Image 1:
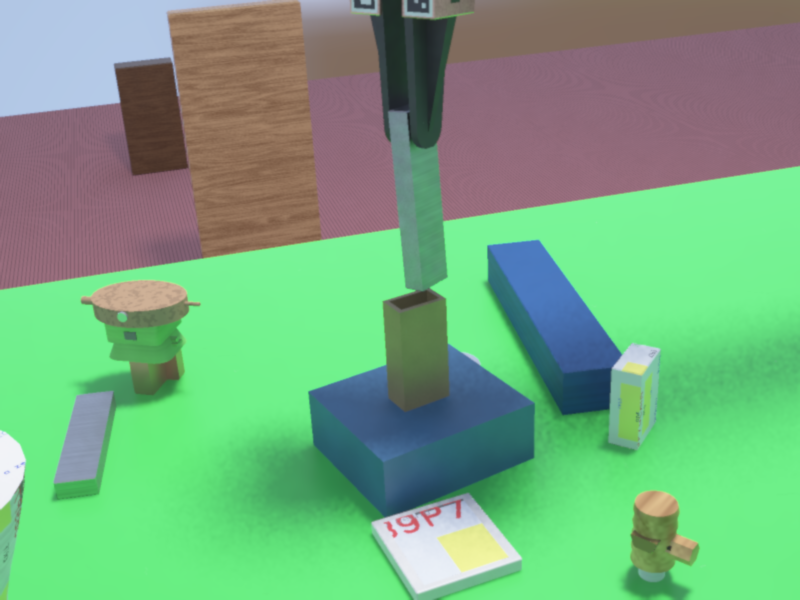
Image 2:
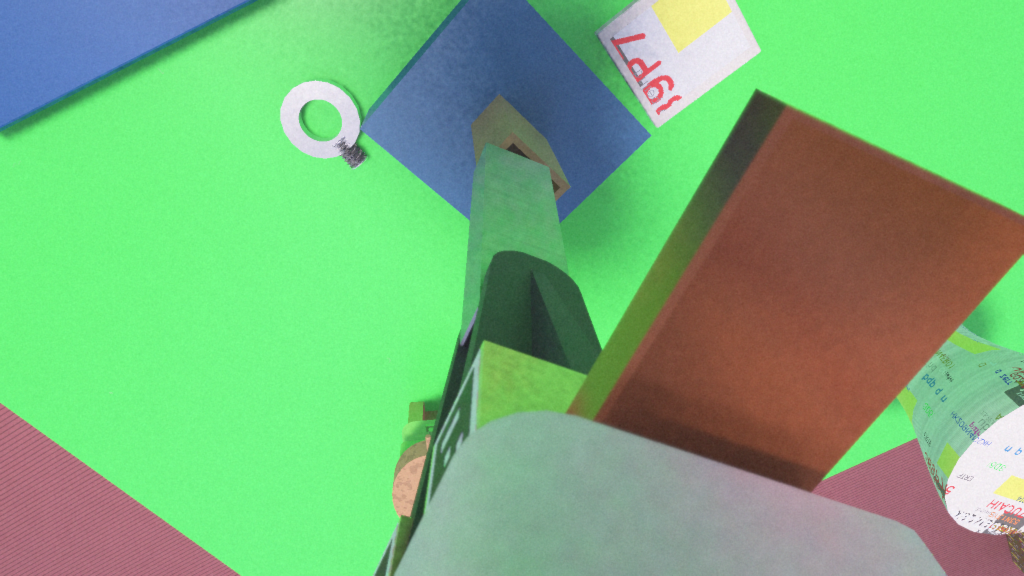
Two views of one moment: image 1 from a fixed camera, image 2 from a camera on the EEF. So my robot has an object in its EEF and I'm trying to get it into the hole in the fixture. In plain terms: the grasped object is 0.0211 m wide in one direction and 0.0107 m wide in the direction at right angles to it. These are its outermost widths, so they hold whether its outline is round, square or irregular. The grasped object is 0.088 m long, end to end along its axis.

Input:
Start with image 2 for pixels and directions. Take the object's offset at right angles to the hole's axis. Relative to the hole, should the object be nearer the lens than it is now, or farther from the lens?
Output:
Farther

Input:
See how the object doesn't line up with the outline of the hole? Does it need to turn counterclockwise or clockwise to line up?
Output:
clockwise

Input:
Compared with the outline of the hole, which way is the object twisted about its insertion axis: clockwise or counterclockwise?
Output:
It's twisted counterclockwise.

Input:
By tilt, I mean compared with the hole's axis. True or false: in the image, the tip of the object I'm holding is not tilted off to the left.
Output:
True

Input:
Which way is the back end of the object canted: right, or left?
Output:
It's canted left.

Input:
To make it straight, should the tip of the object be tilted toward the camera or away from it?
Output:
The tip should be tilted 2° away from the camera.

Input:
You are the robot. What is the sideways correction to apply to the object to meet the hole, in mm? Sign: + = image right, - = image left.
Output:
+3.2 mm

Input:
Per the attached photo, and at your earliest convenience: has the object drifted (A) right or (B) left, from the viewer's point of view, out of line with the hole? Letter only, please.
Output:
B

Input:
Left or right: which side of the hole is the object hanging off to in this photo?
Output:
left
